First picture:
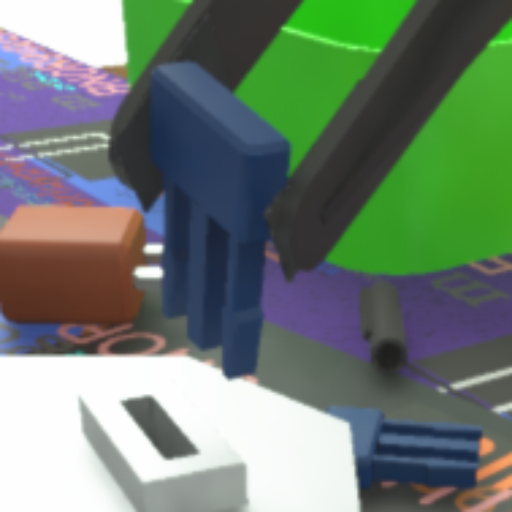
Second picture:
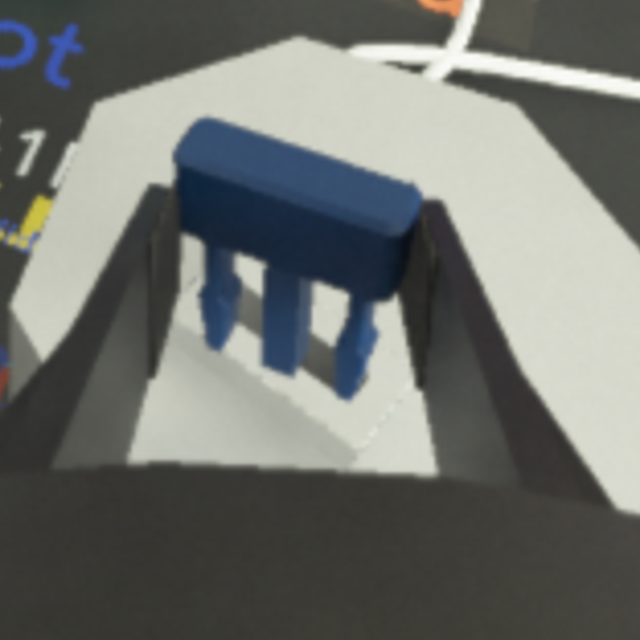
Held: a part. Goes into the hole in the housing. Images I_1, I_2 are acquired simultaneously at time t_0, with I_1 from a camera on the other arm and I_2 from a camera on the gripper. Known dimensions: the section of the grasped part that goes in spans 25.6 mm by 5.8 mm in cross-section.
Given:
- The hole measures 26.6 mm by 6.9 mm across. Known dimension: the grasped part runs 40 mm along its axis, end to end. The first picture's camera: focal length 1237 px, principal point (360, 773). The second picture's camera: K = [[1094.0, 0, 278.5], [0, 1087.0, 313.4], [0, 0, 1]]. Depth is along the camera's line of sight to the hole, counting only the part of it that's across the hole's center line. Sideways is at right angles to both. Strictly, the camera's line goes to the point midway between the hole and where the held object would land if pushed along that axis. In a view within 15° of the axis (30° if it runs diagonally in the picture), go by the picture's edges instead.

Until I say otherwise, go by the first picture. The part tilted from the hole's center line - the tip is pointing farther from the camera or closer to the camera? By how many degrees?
10.6° farther

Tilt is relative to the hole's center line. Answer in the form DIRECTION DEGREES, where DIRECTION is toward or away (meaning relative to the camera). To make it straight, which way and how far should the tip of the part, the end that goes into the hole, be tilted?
toward 10.6

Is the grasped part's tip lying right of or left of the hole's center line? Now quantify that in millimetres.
9.8 mm right

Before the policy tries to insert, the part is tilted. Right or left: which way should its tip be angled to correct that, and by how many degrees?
Right, 5.3 degrees

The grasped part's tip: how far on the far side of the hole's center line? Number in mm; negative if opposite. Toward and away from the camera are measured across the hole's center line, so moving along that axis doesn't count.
5.8

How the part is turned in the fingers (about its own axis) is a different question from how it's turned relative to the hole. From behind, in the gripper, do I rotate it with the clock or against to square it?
against

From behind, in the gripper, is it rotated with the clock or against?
with

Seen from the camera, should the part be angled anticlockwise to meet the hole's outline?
No

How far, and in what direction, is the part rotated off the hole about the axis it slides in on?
10.0 degrees counterclockwise
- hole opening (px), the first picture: (158, 426)
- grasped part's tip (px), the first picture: (208, 342)
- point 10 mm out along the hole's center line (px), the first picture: (153, 370)
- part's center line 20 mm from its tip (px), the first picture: (213, 231)
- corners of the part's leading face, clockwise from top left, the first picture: (160, 312), (189, 305), (256, 373), (228, 381)
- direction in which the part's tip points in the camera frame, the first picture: [-0.14, 0.63, 0.76]
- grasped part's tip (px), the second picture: (284, 359)
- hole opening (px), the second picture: (293, 340)
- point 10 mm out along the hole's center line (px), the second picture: (308, 309)
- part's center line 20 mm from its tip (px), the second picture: (290, 274)
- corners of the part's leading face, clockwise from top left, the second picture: (222, 318), (365, 372), (350, 402), (205, 346)
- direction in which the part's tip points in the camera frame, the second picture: [-0.03, 0.59, 0.81]
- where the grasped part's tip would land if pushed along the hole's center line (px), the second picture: (267, 396)
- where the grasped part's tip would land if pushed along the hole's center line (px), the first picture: (212, 409)
